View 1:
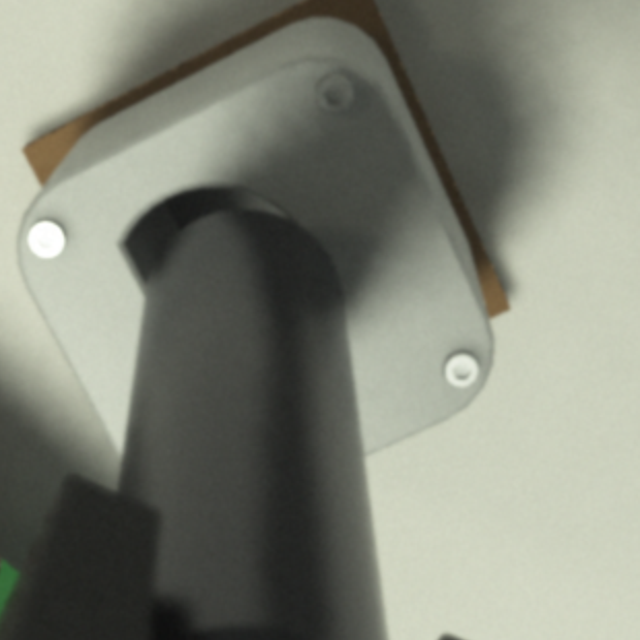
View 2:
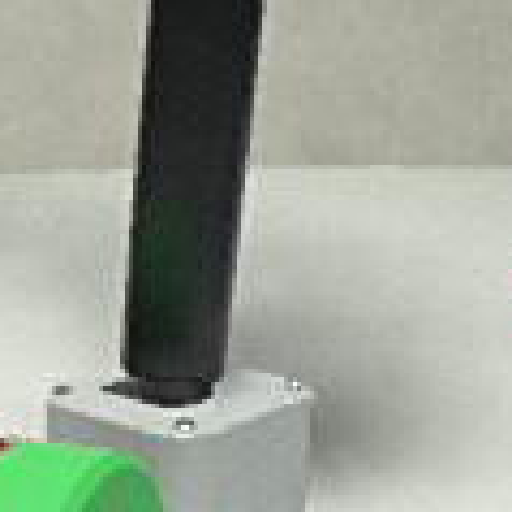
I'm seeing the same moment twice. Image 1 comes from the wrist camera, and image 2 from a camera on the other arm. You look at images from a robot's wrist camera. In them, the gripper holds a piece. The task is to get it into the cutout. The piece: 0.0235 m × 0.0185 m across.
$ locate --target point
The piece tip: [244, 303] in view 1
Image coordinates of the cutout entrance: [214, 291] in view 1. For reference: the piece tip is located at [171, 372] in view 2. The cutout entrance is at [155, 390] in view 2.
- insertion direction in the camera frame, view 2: [-0.02, 0.93, 0.36]
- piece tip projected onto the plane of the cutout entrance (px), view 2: [171, 389]
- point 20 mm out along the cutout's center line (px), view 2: [155, 302]
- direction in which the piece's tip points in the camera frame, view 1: [0.00, -0.51, 0.86]
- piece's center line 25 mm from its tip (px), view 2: [181, 263]
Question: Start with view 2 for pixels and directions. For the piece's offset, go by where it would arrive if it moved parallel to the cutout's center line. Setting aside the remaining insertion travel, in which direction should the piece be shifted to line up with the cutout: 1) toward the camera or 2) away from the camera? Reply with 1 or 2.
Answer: 1
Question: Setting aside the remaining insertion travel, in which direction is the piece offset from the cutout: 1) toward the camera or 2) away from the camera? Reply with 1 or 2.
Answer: 2
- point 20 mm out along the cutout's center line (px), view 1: [203, 335]
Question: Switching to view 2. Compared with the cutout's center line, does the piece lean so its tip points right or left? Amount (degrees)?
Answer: 5° left
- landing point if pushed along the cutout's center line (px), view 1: [245, 295]
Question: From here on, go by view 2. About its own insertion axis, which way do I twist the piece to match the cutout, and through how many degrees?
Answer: Clockwise, through 38 degrees.
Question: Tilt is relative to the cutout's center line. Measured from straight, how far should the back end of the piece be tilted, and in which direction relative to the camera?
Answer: 4°, away from the camera
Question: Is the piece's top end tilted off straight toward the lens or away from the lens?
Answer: Toward the lens, 4 degrees.
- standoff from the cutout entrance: 4 mm
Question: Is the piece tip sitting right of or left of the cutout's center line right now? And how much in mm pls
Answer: 4 mm right
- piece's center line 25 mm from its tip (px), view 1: [243, 383]
